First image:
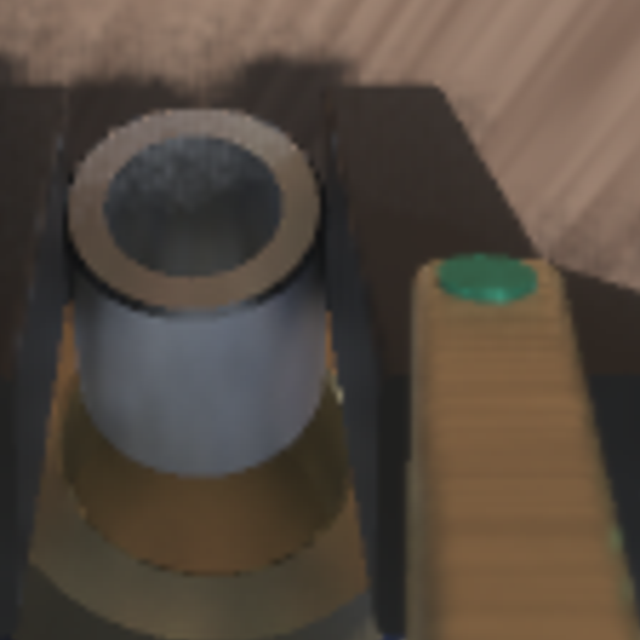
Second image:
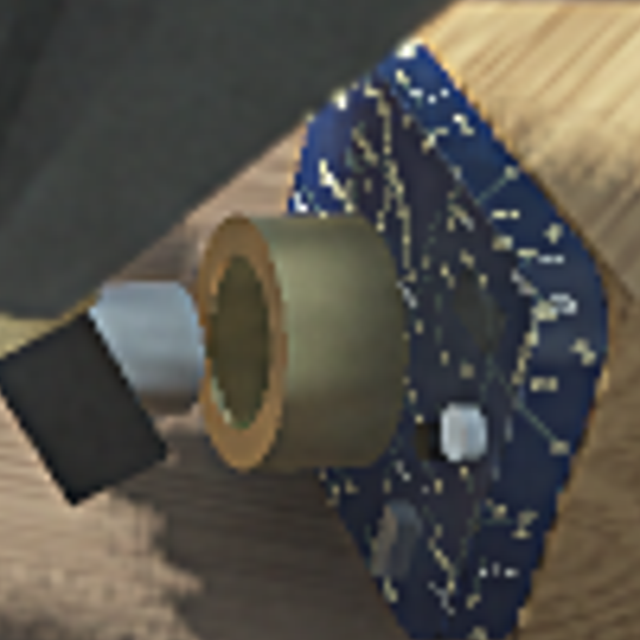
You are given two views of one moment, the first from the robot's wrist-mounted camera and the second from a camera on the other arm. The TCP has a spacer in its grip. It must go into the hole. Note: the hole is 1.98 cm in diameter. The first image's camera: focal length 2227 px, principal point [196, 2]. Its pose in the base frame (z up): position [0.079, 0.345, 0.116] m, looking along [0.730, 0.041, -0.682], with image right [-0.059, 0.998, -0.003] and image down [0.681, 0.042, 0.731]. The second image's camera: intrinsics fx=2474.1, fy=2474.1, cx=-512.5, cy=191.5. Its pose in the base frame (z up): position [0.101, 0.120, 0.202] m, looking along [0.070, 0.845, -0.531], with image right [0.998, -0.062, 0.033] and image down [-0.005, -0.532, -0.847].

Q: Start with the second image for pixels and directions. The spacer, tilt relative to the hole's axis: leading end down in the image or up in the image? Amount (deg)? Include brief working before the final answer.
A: Leading end at [174, 348]
10 mm back along its center line: [93, 353]
If it were straight, that would be at [91, 348]
The difference has a component of 5.0 px down in the image
At about 8.53 px/mm, that's 5.0 / 8.53 = 0.6 mm
Its tail end leans asin(0.6 / 10) = 3° that way, so its leading end points up in the image
Final answer: 3 degrees up

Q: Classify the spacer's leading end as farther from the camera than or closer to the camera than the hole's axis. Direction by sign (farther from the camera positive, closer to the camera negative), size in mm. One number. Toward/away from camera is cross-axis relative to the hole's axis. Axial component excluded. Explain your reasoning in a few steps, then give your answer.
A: The second image: leading end at [174, 348], hole at [237, 341]
The first image: leading end at [202, 368], hole at [207, 437]
Let g be the gap along the axis, d the offset away from the second image's camera, and s the offset downward in the second image
s ≈ 0.7 mm
In the second image it looks 7.1 mm out along the axis: 0.93 g + 0.36 d = 7.1
In the first image it looks -0.8 mm across the axis (right is positive): 0.75 d - 0.66 s = -0.8
Solving: g = 7.8 mm, d = -0.5 mm
Final answer: -0.5

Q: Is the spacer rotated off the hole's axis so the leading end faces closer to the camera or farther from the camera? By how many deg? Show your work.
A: If it were straight, the spacer would be seen about 71° from end-on
It's seen about 67° from end-on
Its tail end leans 71 - 67 = 4° closer to the camera, so its leading end points farther from the camera
Final answer: 4 degrees farther

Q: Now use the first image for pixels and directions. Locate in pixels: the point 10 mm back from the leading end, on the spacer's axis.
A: [197, 276]

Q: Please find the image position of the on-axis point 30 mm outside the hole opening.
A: [239, 156]

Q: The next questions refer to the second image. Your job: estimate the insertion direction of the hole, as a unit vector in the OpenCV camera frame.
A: [1.00, 0.00, 0.07]

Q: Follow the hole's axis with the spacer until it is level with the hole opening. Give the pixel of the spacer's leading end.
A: [238, 347]

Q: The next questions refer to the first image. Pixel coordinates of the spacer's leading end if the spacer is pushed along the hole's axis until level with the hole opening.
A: [195, 433]
